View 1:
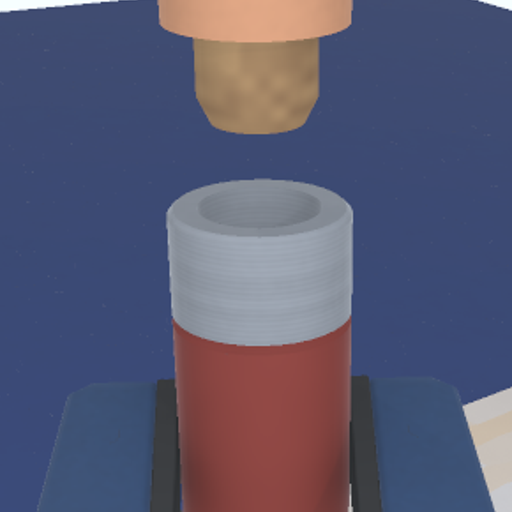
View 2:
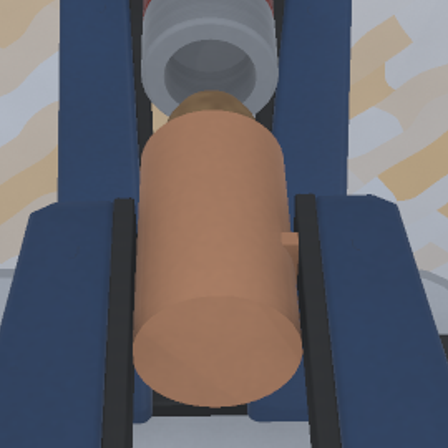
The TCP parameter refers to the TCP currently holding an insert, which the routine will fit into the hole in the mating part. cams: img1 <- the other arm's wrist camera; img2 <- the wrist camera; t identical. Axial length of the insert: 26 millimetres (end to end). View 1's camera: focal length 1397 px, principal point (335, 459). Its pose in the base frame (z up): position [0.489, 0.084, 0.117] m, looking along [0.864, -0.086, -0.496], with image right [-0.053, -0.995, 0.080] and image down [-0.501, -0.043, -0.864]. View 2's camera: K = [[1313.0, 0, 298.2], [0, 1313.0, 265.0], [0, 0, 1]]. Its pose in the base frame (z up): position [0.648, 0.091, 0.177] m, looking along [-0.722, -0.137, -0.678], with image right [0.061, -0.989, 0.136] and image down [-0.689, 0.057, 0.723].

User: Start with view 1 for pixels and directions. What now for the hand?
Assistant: It's lined up and straight, so slide it straight in.
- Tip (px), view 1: (257, 120)
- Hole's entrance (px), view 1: (259, 206)
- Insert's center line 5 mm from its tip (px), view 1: (256, 39)
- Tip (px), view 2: (211, 118)
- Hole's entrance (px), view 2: (210, 77)
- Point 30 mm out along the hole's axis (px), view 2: (217, 333)
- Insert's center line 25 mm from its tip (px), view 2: (217, 340)
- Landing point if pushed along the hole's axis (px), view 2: (210, 77)
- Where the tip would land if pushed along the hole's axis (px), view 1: (259, 206)
